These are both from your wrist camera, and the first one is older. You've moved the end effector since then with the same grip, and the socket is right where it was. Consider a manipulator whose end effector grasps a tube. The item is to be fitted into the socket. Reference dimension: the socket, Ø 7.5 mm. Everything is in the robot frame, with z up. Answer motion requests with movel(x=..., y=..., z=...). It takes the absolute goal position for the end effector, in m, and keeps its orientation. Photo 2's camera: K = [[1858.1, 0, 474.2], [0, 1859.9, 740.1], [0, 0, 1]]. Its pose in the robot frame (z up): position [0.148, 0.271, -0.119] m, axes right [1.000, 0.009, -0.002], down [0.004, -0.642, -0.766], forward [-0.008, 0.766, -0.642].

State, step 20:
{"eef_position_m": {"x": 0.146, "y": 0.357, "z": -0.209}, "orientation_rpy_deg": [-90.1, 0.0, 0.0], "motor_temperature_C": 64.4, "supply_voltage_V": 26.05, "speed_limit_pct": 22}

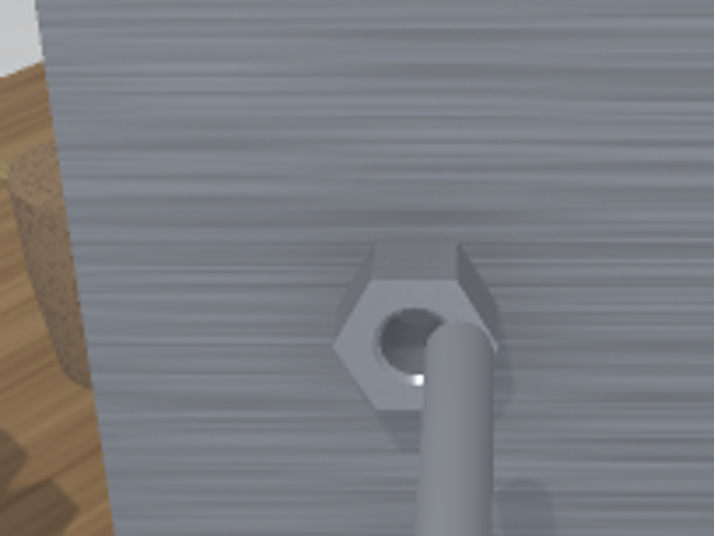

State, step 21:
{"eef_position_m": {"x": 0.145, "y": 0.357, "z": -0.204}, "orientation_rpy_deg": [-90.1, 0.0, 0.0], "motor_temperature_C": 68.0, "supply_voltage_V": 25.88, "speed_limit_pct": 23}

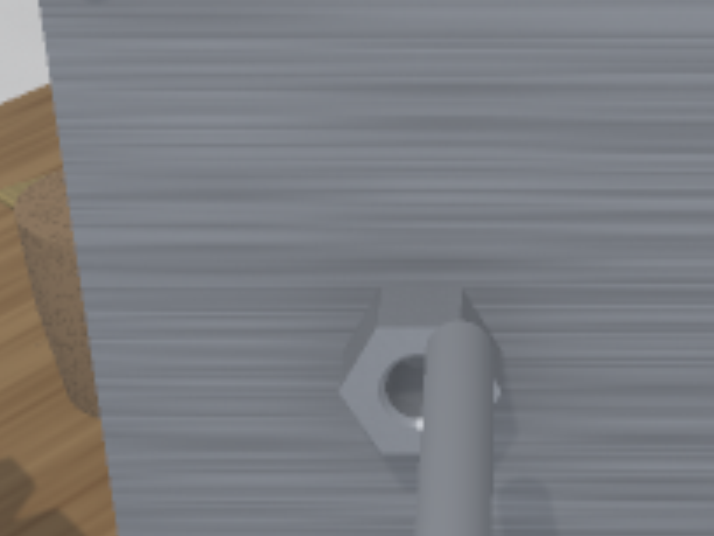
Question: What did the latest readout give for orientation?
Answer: [-90.1, 0.0, 0.0]
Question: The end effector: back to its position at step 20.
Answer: movel(x=0.146, y=0.357, z=-0.209)
